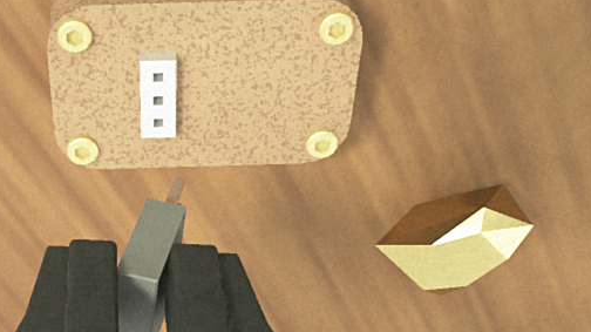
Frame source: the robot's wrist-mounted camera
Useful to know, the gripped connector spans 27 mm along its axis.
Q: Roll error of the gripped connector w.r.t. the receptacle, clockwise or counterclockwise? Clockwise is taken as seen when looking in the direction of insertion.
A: Clockwise
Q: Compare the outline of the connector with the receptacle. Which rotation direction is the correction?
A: Counterclockwise
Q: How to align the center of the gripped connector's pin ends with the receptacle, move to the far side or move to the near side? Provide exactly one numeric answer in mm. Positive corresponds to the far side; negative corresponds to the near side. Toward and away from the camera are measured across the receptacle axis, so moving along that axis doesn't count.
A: 5.2
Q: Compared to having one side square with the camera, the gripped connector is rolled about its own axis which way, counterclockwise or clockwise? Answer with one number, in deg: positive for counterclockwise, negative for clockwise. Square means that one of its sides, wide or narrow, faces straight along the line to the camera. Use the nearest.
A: 11
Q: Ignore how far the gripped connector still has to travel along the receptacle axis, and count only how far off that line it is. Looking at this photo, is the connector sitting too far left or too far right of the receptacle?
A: It's sitting too far right.
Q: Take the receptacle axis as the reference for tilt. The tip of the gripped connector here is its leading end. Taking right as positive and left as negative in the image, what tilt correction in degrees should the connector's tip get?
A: -16°
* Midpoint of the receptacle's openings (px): (158, 101)
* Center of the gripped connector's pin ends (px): (176, 206)
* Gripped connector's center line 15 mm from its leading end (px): (153, 265)
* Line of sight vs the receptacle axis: 32°
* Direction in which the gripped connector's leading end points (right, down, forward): [0.27, -0.67, 0.69]
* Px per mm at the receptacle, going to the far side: 4.5
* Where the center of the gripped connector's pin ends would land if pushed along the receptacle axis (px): (167, 77)
